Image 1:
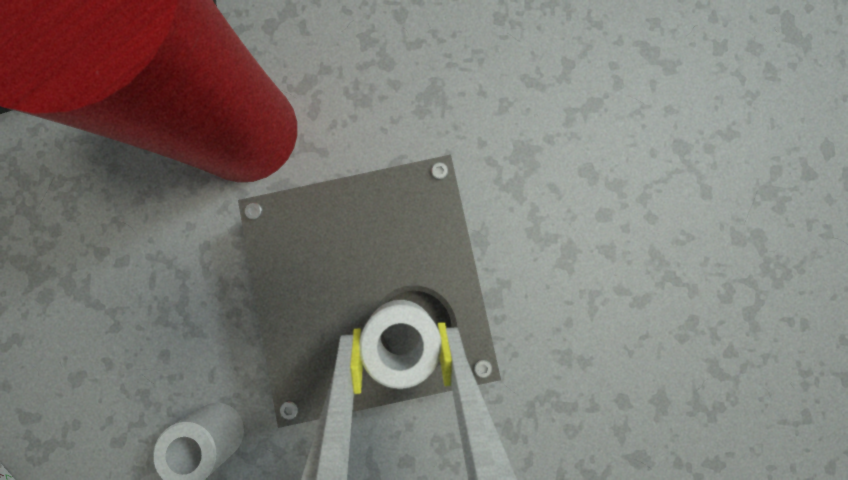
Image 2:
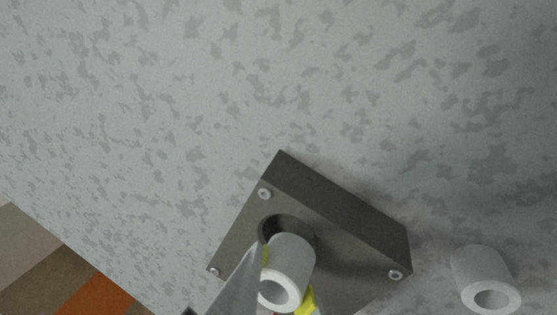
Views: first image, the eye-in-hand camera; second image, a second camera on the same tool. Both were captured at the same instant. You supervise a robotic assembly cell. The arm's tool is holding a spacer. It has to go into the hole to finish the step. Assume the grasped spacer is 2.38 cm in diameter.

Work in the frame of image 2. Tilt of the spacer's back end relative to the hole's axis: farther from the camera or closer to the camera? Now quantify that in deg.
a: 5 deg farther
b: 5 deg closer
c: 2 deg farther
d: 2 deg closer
d
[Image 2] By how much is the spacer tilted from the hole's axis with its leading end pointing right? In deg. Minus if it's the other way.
+5
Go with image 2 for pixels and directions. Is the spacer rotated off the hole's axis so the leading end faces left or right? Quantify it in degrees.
5 deg right
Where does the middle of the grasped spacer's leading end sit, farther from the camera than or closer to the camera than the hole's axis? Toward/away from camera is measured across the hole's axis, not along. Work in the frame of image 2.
farther
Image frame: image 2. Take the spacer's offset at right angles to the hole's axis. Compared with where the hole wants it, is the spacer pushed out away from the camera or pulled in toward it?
Pushed out
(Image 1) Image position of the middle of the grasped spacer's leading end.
(400, 334)
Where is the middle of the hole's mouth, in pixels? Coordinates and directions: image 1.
(413, 329)
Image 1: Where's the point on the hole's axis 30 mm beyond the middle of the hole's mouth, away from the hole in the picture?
(408, 344)
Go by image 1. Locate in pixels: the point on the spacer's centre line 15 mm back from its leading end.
(400, 342)
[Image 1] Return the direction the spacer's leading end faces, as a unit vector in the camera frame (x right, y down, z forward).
[-0.07, 0.09, 0.99]
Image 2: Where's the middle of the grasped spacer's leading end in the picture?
(291, 252)
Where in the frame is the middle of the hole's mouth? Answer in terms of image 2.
(286, 238)
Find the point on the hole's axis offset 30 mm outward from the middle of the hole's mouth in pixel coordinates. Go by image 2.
(267, 291)
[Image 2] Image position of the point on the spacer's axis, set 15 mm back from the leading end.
(280, 277)
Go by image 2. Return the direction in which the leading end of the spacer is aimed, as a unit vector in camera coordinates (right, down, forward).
[0.35, -0.39, 0.85]
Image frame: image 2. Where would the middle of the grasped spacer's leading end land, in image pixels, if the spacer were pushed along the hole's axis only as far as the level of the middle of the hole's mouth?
(294, 243)
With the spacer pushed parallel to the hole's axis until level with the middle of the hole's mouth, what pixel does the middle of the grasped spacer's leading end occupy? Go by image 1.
(401, 332)
